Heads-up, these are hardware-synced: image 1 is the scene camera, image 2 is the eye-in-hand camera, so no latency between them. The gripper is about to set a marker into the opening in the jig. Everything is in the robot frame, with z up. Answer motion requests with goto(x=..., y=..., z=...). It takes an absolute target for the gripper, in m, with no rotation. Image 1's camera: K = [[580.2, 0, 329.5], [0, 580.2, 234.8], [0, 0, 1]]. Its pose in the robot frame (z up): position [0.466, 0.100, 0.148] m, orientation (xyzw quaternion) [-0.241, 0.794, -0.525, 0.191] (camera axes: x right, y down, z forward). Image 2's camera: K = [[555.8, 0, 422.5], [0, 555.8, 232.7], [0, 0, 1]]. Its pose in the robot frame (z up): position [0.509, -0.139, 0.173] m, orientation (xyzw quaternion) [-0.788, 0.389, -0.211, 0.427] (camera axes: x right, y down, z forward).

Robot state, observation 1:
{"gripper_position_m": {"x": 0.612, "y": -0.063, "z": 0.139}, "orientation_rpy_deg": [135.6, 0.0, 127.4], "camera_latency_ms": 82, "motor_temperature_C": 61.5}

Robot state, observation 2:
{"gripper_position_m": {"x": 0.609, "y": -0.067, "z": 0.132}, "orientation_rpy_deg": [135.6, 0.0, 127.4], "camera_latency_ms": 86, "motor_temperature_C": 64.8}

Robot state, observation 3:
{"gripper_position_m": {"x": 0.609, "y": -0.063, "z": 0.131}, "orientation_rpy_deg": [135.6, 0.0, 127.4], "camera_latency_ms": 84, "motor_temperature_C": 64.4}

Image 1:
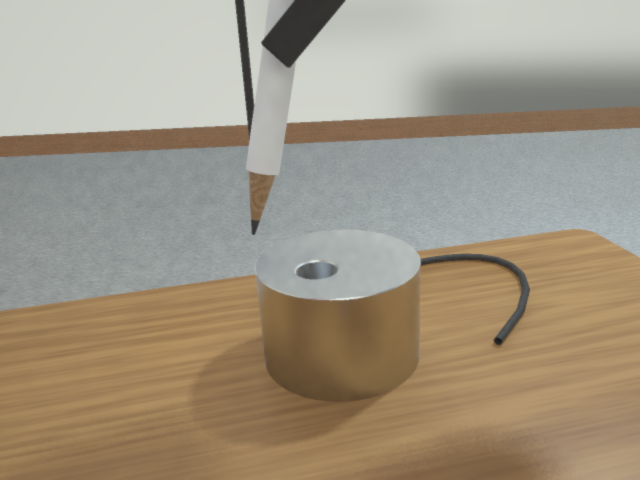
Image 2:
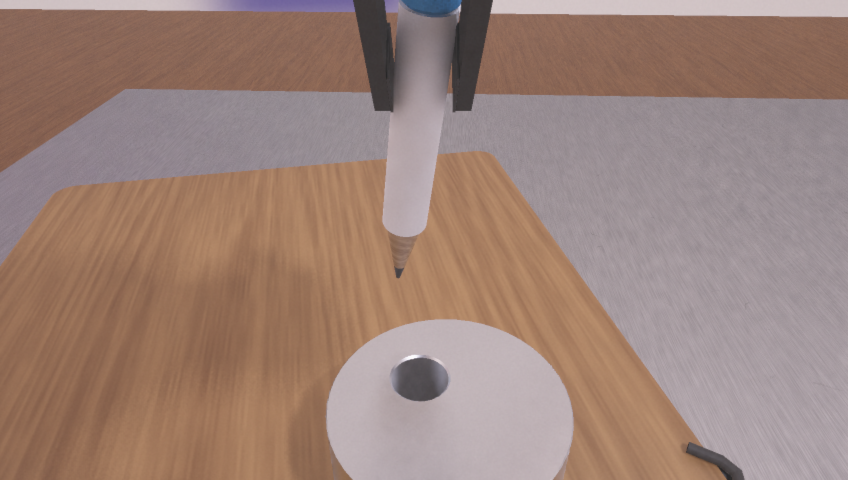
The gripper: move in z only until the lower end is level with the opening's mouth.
goto(x=0.609, y=-0.063, z=0.111)
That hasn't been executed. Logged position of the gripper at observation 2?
{"x": 0.609, "y": -0.067, "z": 0.132}
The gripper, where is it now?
{"x": 0.609, "y": -0.063, "z": 0.131}
